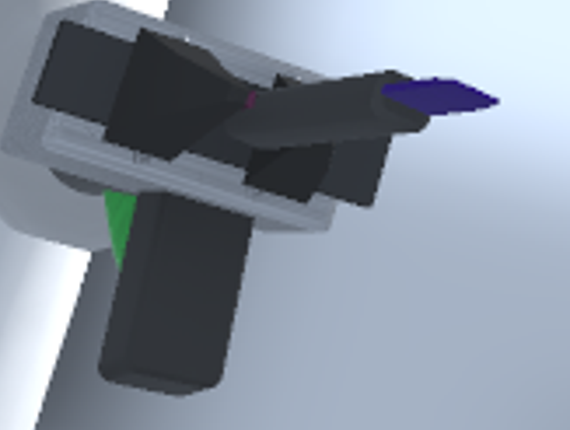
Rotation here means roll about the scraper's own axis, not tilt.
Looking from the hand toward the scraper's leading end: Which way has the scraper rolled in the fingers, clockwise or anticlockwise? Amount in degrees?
Anticlockwise, 4 degrees
